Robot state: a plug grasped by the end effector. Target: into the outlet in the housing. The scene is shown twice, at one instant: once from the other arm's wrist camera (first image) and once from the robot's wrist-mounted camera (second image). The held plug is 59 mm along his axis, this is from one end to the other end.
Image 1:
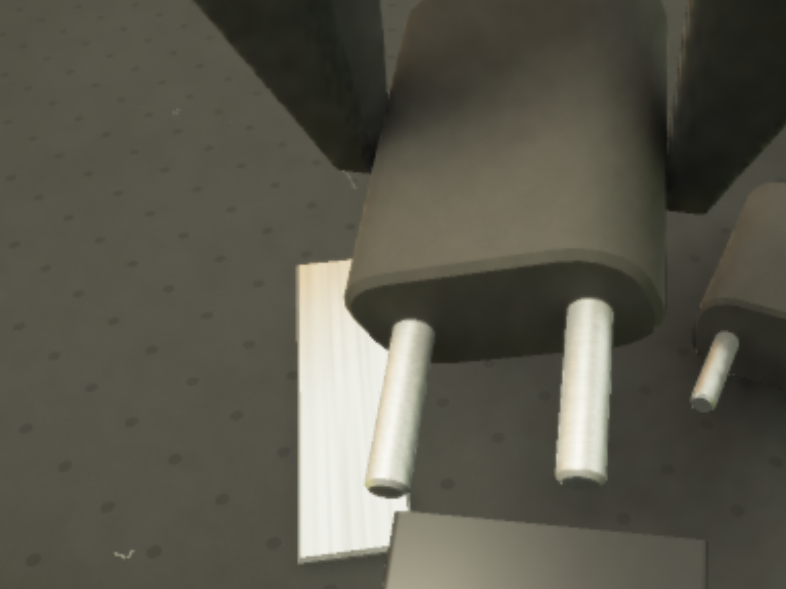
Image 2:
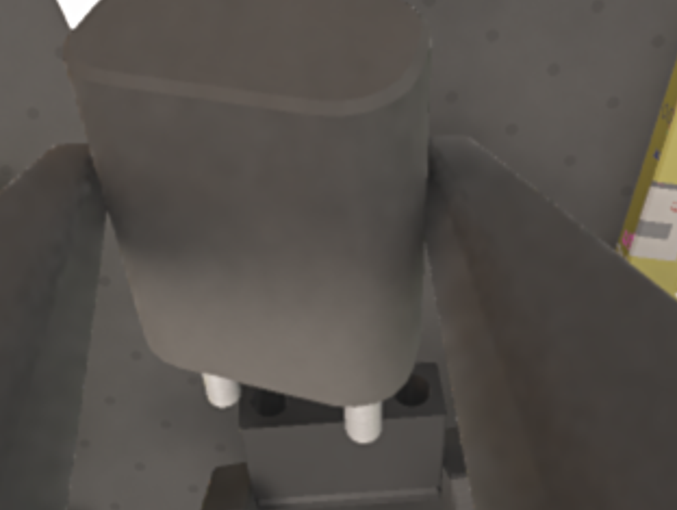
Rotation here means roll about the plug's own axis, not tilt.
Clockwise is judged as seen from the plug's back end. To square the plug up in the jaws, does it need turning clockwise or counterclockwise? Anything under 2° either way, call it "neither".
counterclockwise
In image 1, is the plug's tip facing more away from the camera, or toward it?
toward
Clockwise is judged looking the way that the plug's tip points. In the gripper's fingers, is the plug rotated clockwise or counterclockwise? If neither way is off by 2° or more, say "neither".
clockwise
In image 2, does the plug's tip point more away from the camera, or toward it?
away
